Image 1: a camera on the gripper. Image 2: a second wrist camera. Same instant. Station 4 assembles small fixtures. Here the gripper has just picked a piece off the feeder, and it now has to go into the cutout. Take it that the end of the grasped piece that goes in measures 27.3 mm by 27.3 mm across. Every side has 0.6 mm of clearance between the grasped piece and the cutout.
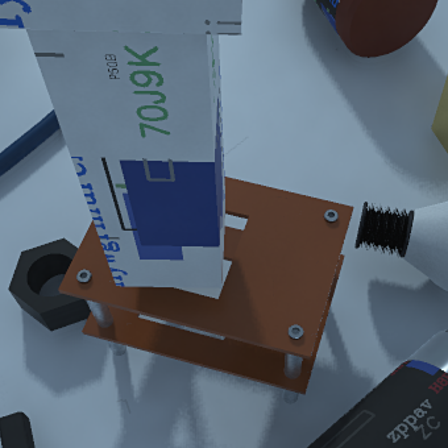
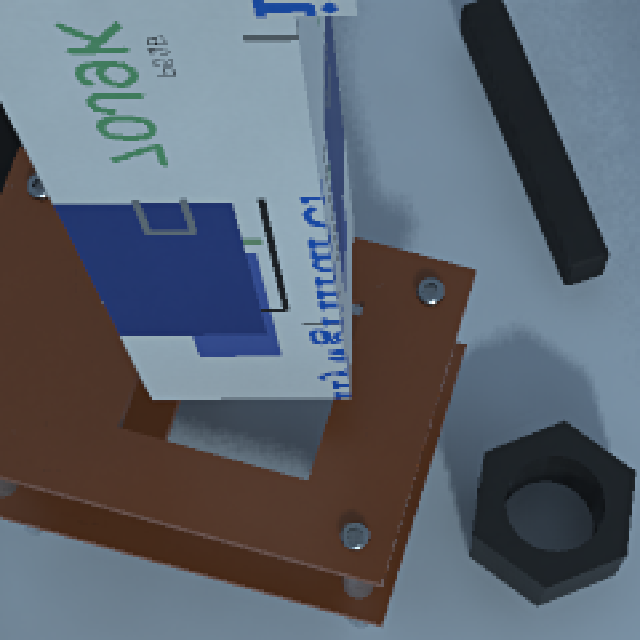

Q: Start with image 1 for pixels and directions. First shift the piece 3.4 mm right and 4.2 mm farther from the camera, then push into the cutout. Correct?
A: Not yet. Roll the piece 16 degrees clockwise, as seen from its rear end. Then make that move, and push it straight in.

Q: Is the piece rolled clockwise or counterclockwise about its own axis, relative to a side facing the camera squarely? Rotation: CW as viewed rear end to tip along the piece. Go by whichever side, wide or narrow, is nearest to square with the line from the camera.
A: Clockwise
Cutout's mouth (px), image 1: (185, 243)
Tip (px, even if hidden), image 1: (173, 243)
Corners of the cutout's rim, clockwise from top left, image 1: (156, 193), (249, 215), (218, 299), (119, 273)
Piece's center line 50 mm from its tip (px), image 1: (149, 111)
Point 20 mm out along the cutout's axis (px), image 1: (177, 201)
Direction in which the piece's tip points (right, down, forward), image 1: [-0.03, 0.44, 0.90]
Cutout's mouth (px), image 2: (242, 363)
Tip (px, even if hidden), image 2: (254, 309)
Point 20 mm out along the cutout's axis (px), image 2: (226, 301)
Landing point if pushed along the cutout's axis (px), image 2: (259, 332)
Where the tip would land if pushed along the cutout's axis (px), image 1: (176, 258)
